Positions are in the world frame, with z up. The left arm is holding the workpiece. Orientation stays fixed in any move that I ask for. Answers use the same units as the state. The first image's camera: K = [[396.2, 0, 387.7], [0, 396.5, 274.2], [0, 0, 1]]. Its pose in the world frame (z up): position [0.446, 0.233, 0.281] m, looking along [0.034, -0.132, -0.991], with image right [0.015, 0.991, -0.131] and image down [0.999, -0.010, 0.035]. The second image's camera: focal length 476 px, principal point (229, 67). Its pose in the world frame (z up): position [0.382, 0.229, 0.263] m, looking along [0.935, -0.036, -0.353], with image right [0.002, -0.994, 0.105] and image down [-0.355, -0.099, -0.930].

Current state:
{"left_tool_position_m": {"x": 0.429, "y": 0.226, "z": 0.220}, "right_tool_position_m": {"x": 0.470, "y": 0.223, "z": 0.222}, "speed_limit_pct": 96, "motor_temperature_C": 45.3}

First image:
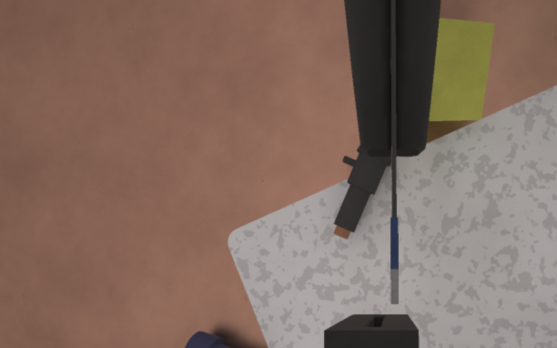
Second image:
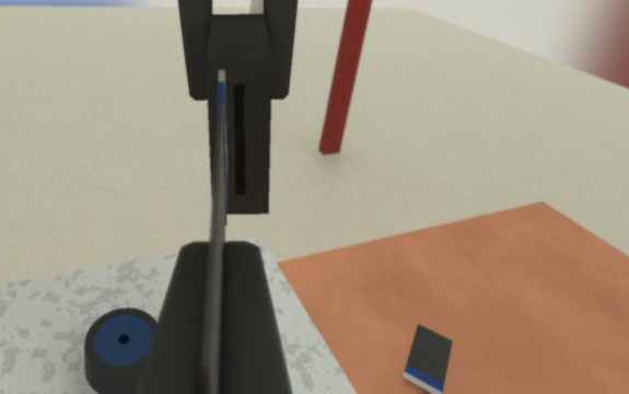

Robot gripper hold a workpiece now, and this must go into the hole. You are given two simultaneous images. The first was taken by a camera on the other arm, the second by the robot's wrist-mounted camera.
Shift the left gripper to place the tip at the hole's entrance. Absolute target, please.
{"x": 0.432, "y": 0.223, "z": 0.216}

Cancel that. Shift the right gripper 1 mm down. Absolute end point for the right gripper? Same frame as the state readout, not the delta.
{"x": 0.470, "y": 0.223, "z": 0.221}
